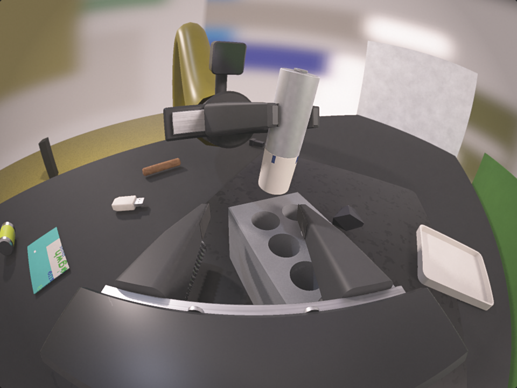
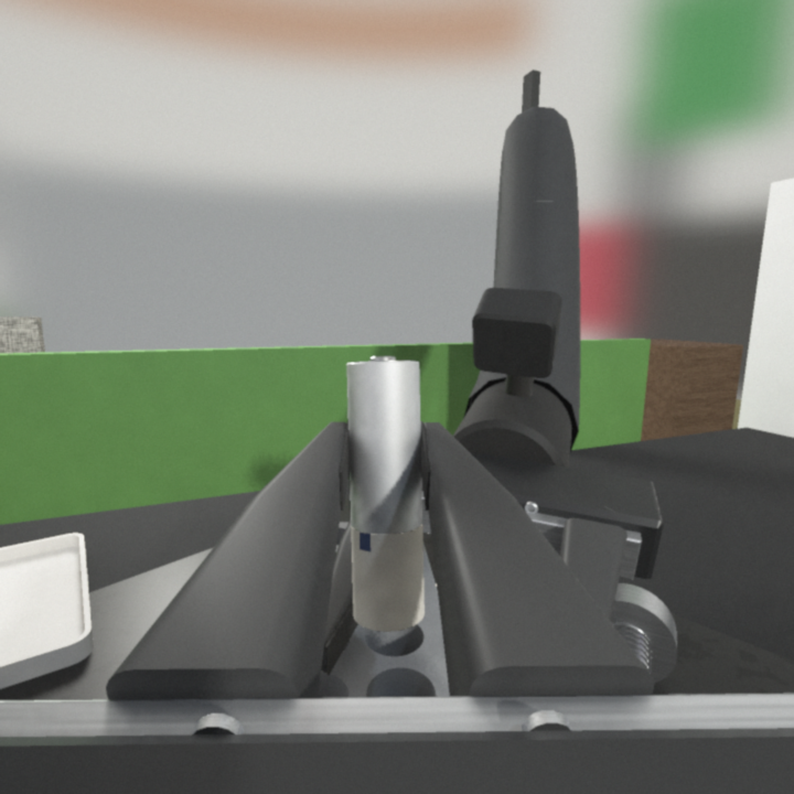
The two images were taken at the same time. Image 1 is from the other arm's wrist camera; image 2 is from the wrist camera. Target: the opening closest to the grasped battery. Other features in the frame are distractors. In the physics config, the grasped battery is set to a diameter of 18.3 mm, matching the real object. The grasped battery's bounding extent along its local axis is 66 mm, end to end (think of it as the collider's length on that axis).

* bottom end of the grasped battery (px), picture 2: (389, 614)
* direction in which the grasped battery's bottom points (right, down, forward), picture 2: [0.02, 1.00, 0.04]
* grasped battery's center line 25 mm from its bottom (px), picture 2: (386, 518)
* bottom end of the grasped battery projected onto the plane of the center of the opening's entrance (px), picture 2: (388, 698)
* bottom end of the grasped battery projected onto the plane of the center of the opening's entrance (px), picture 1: (269, 217)
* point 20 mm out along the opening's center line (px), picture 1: (268, 194)
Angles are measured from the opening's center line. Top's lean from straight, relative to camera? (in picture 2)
8.2° away from the camera.
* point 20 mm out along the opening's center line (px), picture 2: (401, 626)
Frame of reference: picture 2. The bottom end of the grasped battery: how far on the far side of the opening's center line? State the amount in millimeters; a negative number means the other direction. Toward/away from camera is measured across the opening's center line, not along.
-2
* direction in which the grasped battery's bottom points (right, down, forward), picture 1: [-0.15, 0.75, 0.64]
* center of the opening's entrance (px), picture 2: (401, 693)
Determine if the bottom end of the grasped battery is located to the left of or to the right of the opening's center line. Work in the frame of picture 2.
left
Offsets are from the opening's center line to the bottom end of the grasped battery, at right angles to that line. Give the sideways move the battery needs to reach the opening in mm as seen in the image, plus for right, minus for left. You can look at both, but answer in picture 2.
+3 mm
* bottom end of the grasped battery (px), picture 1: (273, 184)
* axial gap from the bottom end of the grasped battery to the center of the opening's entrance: 25 mm
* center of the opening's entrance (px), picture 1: (265, 220)
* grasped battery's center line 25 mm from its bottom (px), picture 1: (282, 147)
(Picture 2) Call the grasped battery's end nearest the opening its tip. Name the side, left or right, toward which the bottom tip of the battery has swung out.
right
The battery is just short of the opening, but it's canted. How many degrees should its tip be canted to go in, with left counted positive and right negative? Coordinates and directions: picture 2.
+1.7°
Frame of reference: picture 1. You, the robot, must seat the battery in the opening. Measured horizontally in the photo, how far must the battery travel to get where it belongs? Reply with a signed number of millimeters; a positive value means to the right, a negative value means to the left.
-2 mm
